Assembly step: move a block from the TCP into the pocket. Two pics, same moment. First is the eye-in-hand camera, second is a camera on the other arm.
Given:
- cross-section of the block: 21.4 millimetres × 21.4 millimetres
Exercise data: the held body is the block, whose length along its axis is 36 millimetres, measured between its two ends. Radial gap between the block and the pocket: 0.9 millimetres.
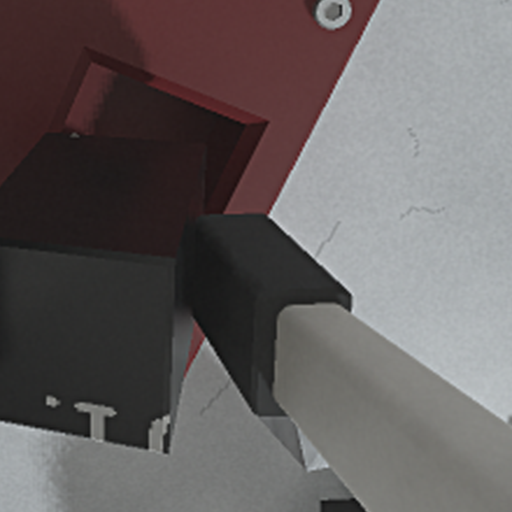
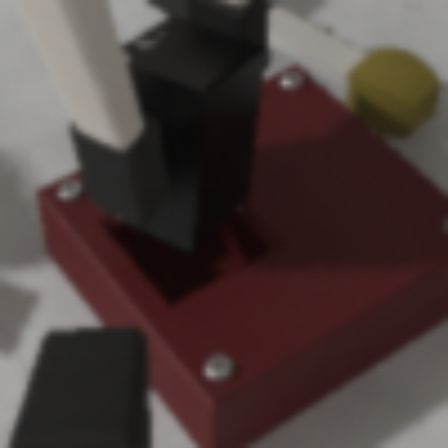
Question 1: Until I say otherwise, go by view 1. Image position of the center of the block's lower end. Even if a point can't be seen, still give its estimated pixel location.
[123, 210]
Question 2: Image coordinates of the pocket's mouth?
[136, 170]
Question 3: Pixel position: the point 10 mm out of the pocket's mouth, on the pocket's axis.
[142, 195]
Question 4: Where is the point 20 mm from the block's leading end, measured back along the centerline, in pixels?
[94, 274]
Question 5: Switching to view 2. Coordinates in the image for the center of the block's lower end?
[175, 207]
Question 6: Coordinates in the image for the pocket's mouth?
[190, 232]
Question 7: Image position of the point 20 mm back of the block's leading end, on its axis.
[182, 123]
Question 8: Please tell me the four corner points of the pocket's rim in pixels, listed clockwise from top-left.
[111, 222], [205, 174], [271, 242], [174, 297]
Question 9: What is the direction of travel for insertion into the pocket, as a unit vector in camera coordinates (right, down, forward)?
[0.01, 0.70, 0.71]
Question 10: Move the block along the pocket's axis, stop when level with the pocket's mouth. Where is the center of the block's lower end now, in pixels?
[176, 217]
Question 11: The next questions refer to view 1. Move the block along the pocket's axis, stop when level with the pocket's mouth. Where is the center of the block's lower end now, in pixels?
[122, 203]
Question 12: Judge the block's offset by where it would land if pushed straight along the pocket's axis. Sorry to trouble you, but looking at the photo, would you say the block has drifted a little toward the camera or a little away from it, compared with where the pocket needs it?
away
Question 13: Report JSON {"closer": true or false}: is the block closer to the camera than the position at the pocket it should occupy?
{"closer": false}
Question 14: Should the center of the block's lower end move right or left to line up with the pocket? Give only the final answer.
Right
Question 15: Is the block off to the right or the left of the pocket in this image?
The left
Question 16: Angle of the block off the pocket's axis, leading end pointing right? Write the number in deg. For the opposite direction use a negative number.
14
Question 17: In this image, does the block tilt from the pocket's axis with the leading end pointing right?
Yes
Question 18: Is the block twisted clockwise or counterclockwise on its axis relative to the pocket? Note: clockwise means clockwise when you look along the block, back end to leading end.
Counterclockwise
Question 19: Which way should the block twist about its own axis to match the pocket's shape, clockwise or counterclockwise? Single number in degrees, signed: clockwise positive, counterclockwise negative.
23
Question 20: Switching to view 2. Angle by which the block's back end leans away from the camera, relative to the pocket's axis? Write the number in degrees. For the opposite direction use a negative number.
12
